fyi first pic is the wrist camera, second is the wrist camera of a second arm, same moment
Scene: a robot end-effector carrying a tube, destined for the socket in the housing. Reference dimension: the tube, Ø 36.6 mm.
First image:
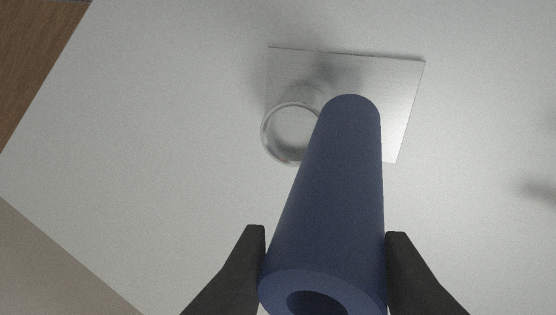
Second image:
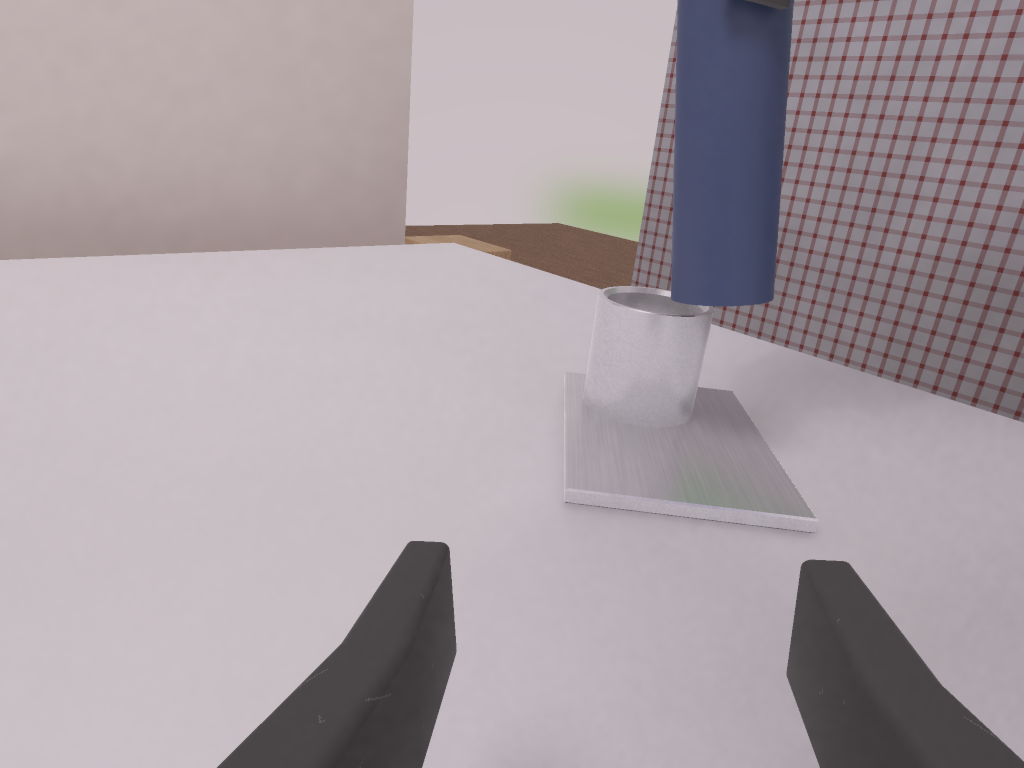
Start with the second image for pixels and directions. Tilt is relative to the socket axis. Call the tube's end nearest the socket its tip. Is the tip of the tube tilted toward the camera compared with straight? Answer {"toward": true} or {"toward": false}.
{"toward": true}
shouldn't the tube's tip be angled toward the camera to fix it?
no
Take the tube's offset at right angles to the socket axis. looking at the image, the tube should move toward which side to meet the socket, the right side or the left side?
the left side
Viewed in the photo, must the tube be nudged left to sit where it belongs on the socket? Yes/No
Yes
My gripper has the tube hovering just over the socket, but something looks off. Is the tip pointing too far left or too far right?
Too far right.
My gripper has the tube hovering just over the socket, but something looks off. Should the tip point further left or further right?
Further left.
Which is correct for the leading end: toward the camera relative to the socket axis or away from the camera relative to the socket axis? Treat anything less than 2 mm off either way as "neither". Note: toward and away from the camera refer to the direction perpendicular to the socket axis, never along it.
toward
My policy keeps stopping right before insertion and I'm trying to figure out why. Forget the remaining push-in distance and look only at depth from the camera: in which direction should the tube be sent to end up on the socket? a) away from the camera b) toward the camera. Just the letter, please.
a
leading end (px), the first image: (348, 122)
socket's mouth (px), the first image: (294, 136)
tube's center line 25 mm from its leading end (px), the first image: (345, 143)
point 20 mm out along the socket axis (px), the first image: (289, 147)
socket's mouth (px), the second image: (655, 299)
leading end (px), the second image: (721, 297)
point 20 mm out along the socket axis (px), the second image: (664, 253)
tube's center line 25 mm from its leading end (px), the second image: (724, 229)
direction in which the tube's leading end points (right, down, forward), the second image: [0.04, 0.96, 0.28]
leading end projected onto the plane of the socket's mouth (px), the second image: (715, 325)
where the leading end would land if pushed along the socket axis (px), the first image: (348, 117)
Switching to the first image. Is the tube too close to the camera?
Yes.
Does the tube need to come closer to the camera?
No.
